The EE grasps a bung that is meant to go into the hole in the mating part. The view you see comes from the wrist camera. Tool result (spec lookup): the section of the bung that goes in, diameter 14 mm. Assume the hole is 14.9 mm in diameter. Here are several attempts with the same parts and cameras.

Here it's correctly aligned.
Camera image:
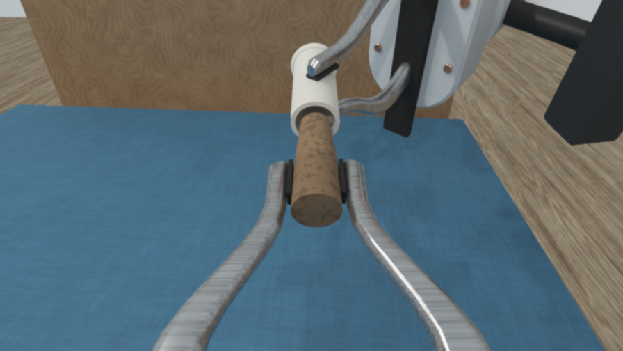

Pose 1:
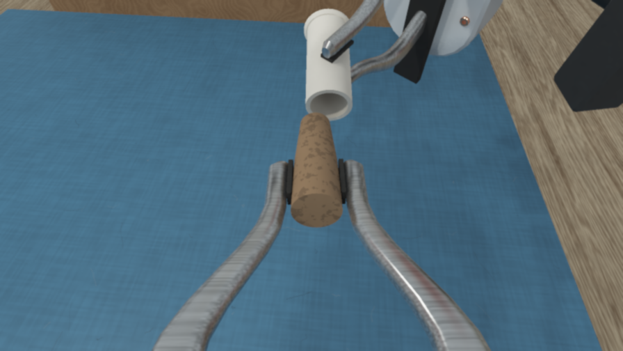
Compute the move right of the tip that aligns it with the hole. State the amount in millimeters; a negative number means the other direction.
5.2
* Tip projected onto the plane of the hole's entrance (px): [315, 100]
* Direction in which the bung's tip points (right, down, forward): [0.00, -0.69, 0.72]

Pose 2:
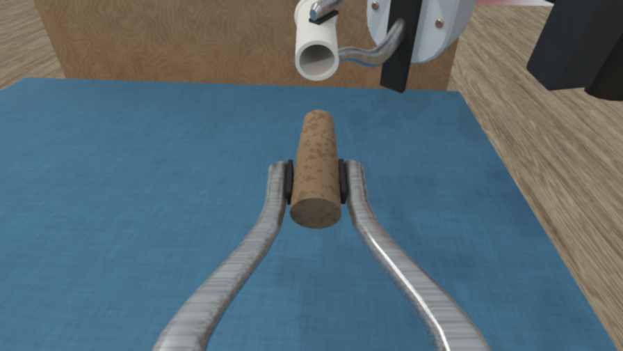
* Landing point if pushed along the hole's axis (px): [317, 73]
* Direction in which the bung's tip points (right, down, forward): [0.03, -0.74, 0.67]

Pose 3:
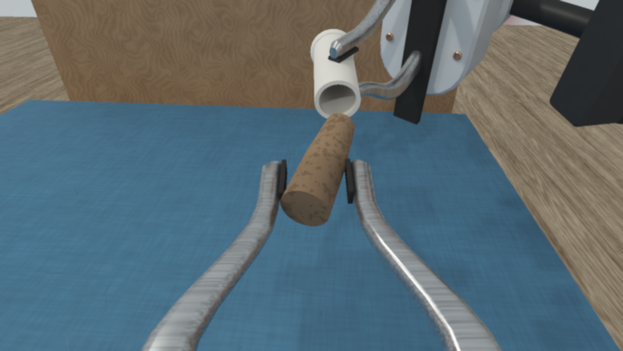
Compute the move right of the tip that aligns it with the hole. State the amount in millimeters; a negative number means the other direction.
-0.2
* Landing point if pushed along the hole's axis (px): [338, 101]
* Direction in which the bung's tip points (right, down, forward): [0.30, -0.67, 0.68]

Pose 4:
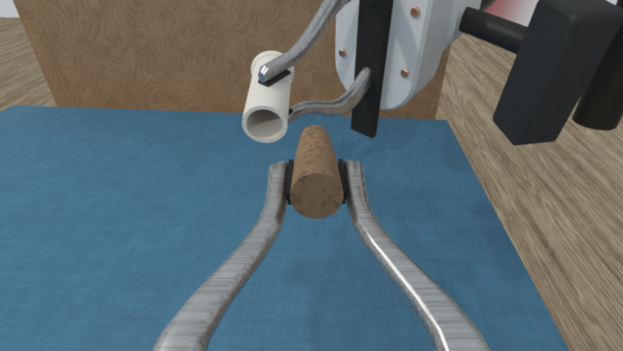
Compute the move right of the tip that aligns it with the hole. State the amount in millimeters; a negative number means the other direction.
-19.7
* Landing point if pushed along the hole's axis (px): [314, 120]
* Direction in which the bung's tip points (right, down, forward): [0.00, -0.48, 0.88]

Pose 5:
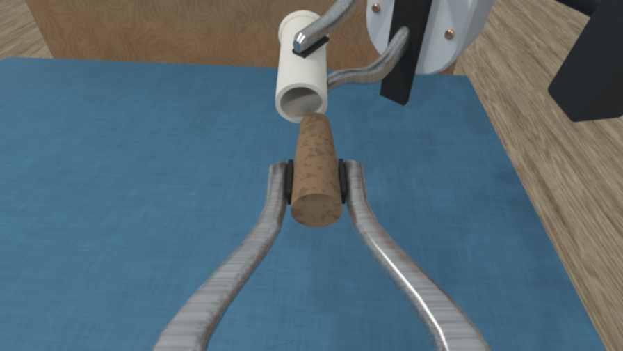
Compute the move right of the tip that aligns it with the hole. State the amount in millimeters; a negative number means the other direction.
-5.0
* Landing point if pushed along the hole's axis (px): [315, 123]
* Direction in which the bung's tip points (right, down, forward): [0.00, -0.69, 0.72]

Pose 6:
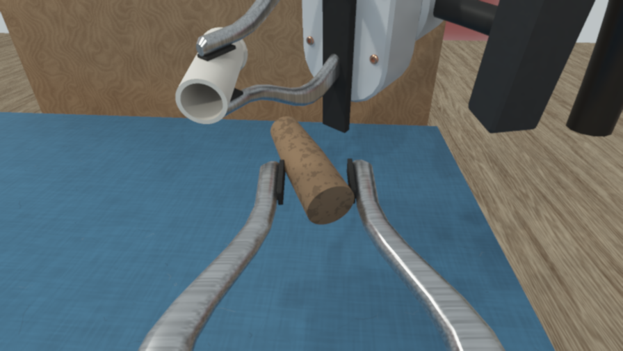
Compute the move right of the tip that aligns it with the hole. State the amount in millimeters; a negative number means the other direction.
-30.7
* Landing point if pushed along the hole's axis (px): [285, 123]
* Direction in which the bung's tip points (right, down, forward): [-0.37, -0.62, 0.69]

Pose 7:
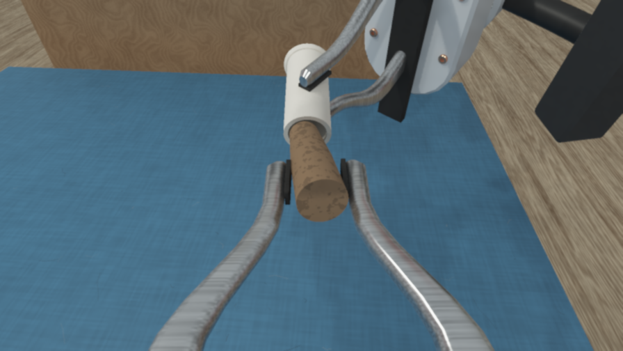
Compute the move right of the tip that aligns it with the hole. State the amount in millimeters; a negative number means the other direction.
1.3
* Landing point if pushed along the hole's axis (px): [303, 130]
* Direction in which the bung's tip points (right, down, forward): [-0.14, -0.54, 0.83]
